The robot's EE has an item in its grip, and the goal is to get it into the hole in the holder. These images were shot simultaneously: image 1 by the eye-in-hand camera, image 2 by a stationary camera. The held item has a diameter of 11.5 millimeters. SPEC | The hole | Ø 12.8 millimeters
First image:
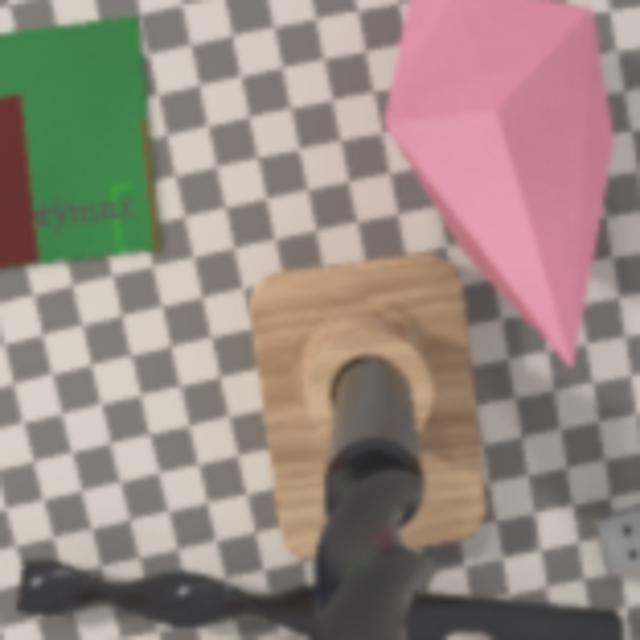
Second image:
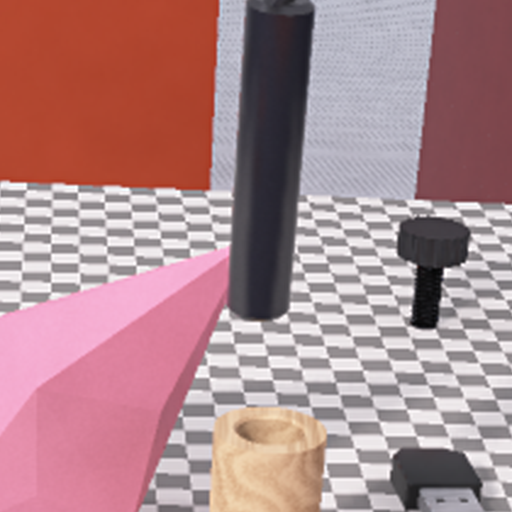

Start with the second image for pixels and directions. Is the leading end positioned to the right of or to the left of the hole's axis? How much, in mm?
4 mm left
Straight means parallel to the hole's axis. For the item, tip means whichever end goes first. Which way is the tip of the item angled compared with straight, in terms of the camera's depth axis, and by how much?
Away from the camera, 4.2°
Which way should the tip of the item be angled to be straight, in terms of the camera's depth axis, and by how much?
Toward the camera, 4.2°
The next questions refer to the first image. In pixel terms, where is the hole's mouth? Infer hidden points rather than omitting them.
[369, 394]
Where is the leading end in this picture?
[374, 396]
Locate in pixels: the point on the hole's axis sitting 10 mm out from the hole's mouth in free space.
[373, 405]
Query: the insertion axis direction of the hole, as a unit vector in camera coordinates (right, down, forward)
[-0.07, -0.34, 0.94]
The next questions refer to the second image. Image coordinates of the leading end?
[257, 311]
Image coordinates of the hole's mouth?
[270, 429]
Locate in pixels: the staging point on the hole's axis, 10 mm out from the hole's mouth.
[274, 379]
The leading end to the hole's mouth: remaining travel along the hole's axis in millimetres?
23 mm
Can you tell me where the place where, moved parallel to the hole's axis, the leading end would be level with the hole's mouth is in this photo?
[249, 429]
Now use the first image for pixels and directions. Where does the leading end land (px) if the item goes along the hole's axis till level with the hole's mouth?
[363, 372]
